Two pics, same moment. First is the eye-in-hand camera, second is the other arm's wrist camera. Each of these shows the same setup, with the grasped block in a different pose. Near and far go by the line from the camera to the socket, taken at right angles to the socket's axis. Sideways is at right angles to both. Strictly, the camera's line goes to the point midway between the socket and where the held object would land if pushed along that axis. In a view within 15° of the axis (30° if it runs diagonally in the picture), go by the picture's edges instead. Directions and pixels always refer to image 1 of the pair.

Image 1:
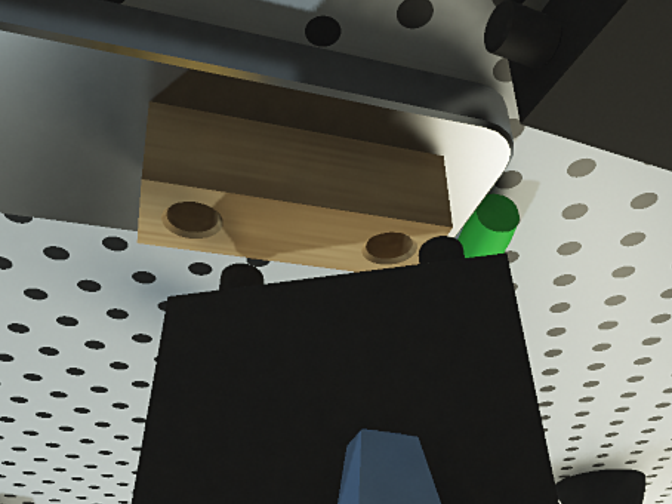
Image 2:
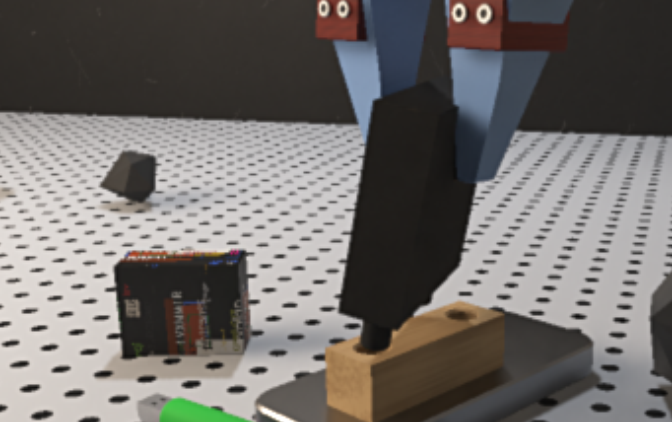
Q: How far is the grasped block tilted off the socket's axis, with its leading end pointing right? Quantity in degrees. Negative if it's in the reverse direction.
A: 2
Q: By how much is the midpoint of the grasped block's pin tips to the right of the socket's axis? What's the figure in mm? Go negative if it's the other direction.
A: 9
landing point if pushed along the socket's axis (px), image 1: [338, 242]
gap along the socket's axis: 5 mm

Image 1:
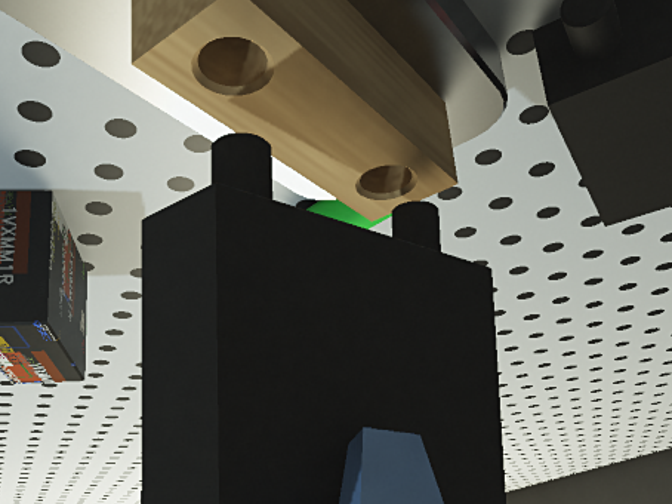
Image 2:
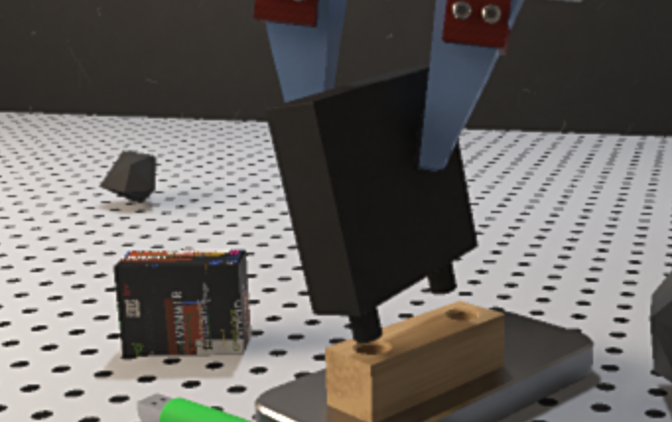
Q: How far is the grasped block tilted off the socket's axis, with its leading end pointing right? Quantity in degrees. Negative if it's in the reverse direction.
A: 4
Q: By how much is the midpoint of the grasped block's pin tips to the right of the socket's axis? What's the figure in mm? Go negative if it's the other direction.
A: 2
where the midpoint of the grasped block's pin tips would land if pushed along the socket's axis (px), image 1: [335, 146]
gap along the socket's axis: 6 mm

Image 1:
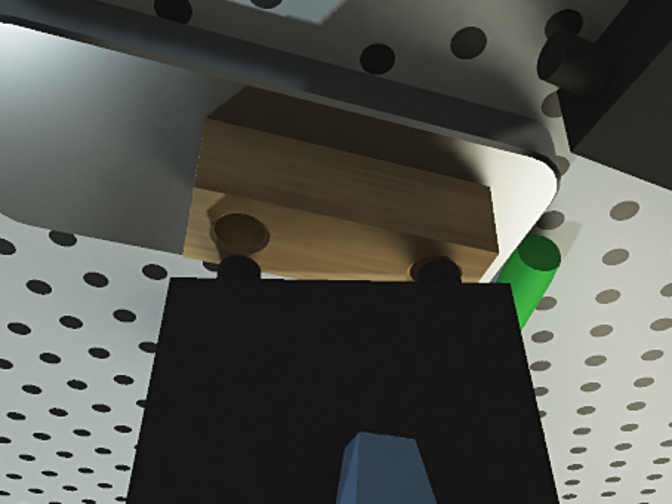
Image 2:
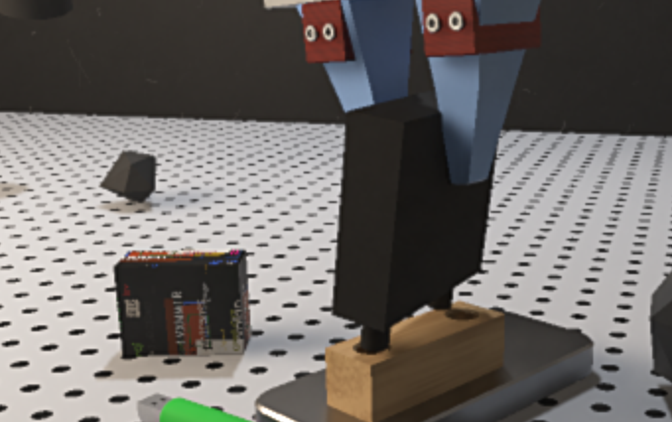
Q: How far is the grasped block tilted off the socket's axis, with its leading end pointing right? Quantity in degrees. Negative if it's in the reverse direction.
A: -1
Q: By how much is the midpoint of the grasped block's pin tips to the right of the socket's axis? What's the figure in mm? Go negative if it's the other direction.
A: 0
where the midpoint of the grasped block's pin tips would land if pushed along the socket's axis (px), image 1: [339, 267]
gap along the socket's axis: 1 mm

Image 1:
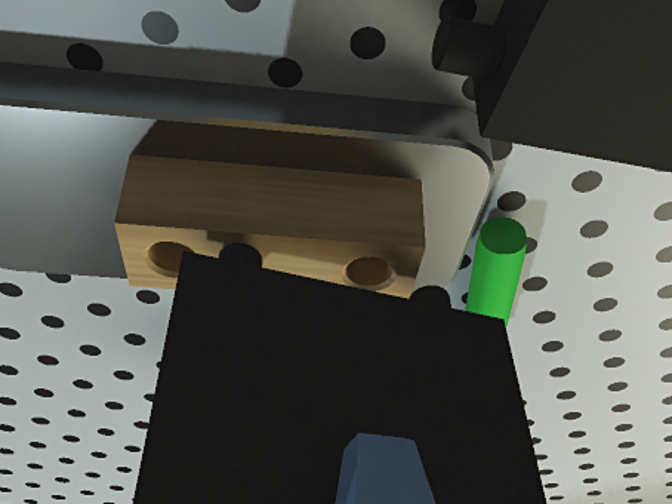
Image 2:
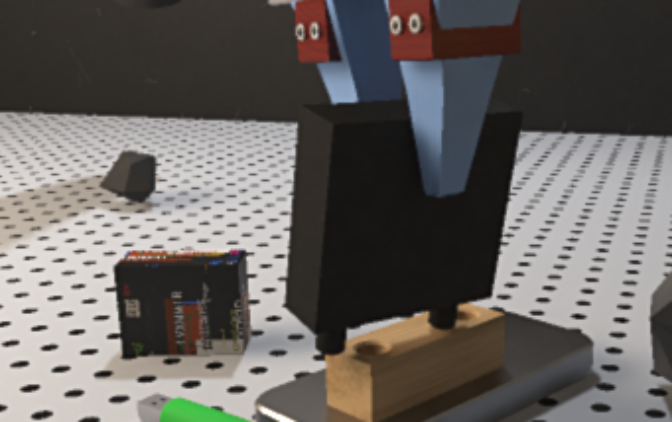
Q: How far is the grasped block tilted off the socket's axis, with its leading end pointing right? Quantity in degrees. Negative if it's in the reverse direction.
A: -1
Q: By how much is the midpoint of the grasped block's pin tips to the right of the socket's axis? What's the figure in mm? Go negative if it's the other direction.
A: 13
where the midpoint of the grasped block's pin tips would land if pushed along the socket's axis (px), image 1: [337, 272]
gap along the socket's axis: 2 mm

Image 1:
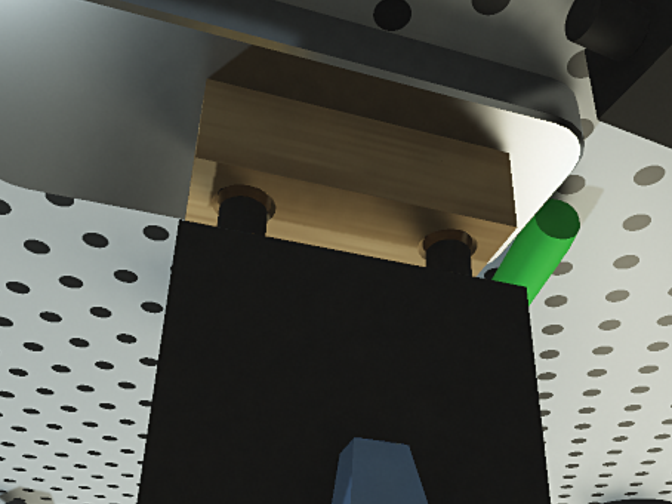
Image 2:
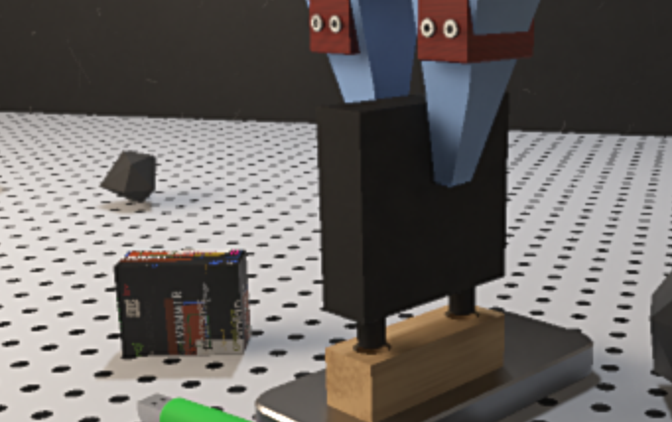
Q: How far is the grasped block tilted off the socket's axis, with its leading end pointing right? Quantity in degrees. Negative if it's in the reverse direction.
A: 0
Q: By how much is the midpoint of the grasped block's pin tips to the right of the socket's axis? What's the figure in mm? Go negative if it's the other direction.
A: 0
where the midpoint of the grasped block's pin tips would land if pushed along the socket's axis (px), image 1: [349, 227]
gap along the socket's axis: 1 mm

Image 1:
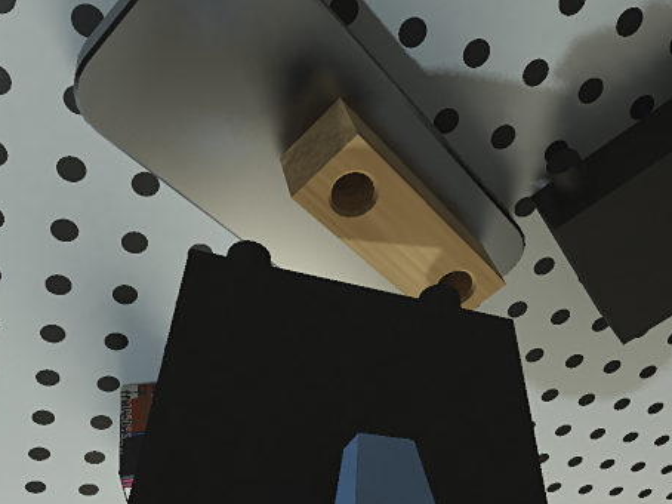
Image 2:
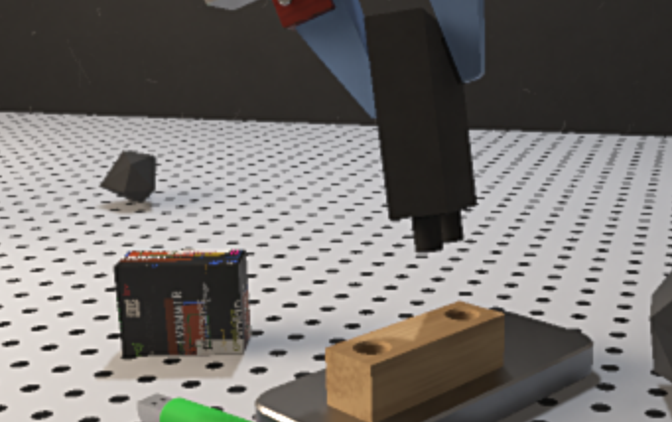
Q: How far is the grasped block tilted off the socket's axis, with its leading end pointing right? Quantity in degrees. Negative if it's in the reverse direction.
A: 14
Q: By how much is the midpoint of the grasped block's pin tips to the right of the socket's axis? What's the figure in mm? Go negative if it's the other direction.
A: -15
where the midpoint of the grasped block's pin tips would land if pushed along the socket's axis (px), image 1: [327, 221]
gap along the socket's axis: 21 mm
